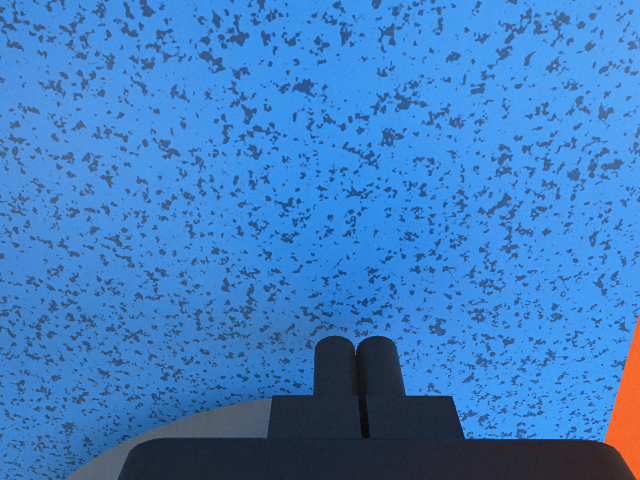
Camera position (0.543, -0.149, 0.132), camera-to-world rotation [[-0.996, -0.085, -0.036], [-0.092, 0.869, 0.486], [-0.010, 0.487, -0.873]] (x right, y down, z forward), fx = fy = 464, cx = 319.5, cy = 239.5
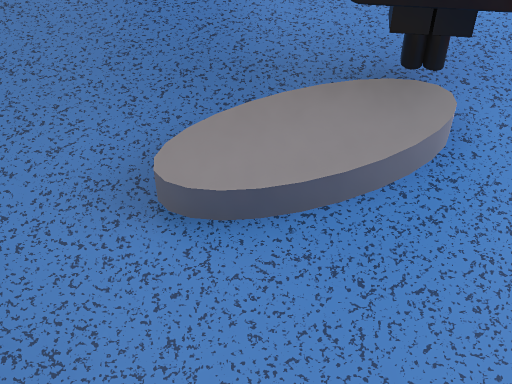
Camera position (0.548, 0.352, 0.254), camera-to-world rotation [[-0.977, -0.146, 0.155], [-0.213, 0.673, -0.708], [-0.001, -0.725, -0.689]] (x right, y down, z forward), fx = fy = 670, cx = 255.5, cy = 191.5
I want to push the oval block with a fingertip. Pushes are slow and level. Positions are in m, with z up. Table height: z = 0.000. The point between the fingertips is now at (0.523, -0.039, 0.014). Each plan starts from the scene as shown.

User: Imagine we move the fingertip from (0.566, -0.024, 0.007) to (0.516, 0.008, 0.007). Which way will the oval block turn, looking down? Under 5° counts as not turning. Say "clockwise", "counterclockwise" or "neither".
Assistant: clockwise

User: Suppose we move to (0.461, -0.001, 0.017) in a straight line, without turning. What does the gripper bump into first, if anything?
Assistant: Nothing

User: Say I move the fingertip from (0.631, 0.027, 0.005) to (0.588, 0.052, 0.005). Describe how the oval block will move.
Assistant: It slides along with almost no turn.

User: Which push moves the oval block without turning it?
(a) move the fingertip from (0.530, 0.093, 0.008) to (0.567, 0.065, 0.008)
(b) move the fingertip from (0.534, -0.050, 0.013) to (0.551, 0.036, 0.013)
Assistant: (a)

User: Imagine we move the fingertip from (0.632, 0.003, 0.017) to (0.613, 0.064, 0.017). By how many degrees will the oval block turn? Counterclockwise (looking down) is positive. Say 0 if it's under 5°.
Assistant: 24

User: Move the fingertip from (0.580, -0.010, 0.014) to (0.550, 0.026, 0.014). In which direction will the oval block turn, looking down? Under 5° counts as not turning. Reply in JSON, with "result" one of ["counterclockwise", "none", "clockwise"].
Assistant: {"result": "clockwise"}

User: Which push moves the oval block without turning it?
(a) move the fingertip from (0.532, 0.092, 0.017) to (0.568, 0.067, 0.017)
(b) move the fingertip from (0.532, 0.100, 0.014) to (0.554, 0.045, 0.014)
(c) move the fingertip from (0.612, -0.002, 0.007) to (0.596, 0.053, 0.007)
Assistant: (a)

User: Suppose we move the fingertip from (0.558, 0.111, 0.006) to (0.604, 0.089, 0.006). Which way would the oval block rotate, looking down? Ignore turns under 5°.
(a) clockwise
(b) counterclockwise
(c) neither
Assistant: a

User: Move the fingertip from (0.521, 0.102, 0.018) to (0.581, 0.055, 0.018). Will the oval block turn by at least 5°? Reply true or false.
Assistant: false
